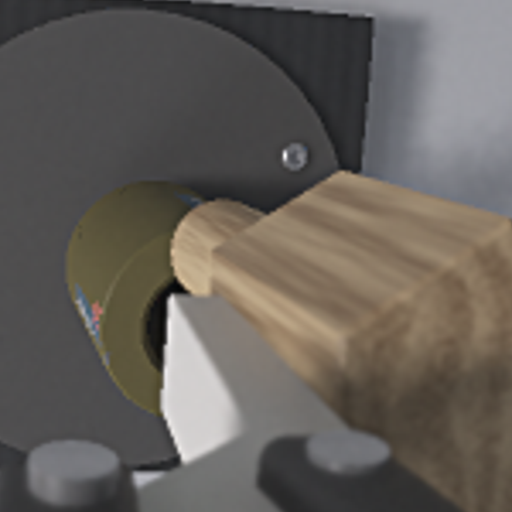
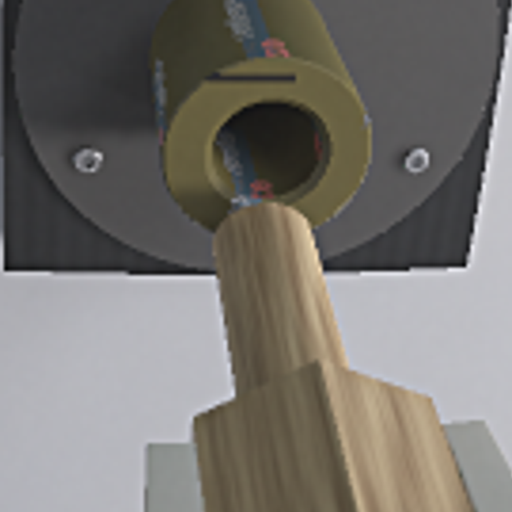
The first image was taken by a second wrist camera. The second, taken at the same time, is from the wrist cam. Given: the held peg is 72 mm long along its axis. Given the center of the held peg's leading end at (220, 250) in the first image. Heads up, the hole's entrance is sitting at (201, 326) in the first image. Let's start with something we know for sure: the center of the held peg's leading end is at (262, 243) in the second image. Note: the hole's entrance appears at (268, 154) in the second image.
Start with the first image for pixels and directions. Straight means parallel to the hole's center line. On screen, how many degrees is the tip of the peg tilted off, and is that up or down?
3.9°, down
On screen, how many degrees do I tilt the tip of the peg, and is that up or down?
3.9°, up
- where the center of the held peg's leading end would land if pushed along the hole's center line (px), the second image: (258, 228)
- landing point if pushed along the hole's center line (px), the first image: (212, 243)
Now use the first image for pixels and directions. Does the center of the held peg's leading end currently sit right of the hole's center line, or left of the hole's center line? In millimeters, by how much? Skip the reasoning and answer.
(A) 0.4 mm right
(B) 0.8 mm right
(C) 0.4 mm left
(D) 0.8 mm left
B
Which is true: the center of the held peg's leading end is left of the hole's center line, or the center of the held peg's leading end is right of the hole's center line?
right
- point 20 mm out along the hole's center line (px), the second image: (290, 232)
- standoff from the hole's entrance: 3.9 mm
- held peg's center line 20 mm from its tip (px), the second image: (283, 337)
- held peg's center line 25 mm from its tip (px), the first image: (281, 289)
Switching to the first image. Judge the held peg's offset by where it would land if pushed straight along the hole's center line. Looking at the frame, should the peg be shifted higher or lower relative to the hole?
Lower
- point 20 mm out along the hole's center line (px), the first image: (242, 376)
